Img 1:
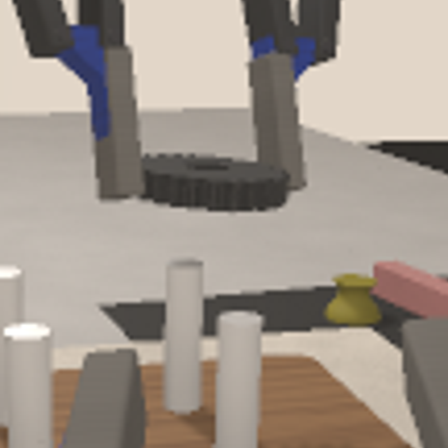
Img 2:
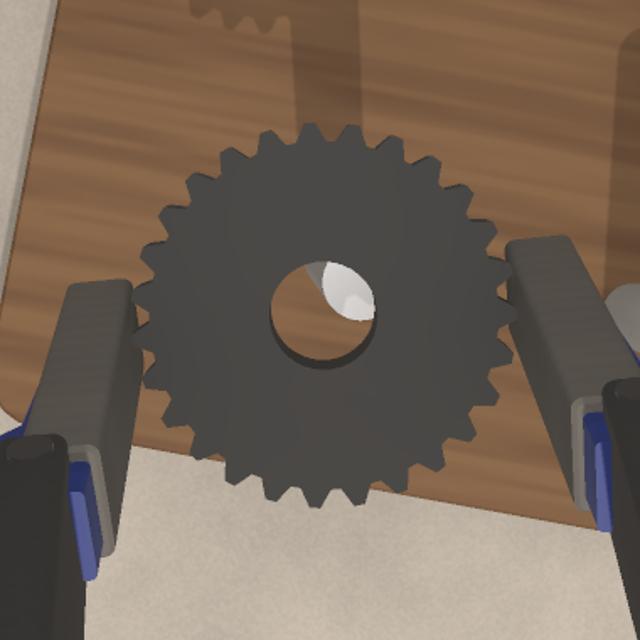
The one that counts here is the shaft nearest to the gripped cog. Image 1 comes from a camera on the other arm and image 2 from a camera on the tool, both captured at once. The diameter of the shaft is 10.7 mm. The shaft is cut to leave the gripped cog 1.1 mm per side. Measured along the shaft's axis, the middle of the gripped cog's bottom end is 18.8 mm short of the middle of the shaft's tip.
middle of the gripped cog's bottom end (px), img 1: [205, 195]
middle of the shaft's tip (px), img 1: [184, 263]
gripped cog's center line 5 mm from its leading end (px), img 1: [206, 178]
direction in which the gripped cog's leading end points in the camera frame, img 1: [-0.08, 0.97, 0.23]
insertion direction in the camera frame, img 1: [-0.03, 0.97, 0.26]
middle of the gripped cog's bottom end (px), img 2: [322, 308]
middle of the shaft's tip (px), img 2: [360, 282]
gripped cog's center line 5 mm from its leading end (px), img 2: [323, 312]
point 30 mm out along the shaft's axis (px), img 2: [385, 305]
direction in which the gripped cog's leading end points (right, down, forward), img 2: [0.02, -0.02, 1.00]
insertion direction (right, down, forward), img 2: [-0.04, -0.02, 1.00]
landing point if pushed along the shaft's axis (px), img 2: [313, 293]
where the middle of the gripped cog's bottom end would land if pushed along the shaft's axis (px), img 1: [203, 259]

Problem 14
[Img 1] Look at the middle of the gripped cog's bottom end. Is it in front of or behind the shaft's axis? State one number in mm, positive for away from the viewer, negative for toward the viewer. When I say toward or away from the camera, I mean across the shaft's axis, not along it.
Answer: 4

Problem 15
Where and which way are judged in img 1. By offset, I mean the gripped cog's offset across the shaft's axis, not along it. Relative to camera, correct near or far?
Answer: Near

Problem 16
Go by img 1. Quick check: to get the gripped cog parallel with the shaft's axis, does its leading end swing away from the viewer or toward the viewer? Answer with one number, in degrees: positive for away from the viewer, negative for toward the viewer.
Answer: 2

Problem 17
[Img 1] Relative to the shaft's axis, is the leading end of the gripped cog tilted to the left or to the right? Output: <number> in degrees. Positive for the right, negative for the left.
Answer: -3

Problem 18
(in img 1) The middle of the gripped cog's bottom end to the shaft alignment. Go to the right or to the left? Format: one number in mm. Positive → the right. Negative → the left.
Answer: -5

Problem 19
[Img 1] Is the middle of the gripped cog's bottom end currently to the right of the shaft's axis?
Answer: yes
